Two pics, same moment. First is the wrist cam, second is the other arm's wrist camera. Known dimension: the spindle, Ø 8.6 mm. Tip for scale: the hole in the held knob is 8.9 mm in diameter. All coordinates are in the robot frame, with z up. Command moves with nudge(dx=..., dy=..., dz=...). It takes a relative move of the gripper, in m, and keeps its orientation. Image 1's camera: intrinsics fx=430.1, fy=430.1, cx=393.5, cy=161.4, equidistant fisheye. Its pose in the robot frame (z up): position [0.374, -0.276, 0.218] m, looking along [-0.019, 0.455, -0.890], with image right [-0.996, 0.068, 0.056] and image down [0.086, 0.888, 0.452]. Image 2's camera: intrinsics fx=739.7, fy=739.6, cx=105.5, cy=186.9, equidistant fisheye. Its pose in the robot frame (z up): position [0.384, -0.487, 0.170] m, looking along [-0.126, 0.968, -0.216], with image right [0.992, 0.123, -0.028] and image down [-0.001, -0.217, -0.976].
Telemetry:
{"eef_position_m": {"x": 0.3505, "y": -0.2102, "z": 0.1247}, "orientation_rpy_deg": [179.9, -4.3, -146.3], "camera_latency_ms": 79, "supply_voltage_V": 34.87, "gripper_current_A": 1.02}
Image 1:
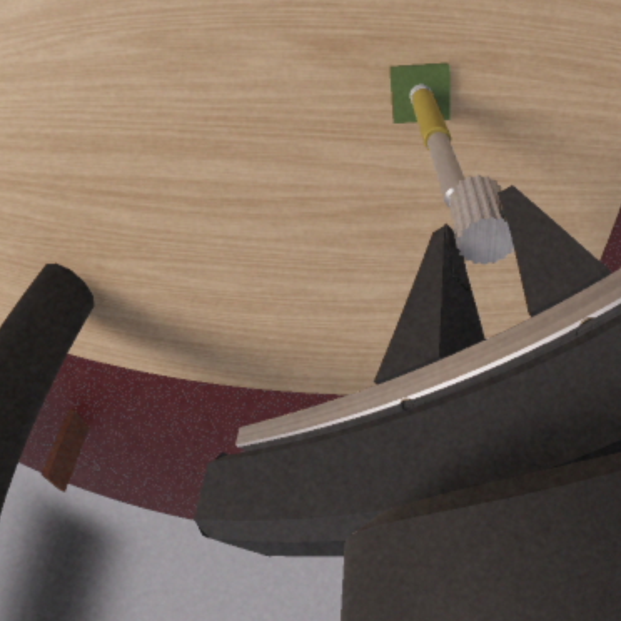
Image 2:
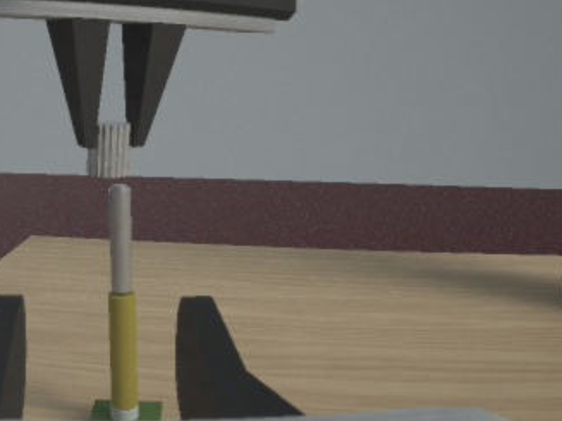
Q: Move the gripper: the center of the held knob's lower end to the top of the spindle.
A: nudge(dx=0.0041, dy=0.0037, dz=-0.0052)
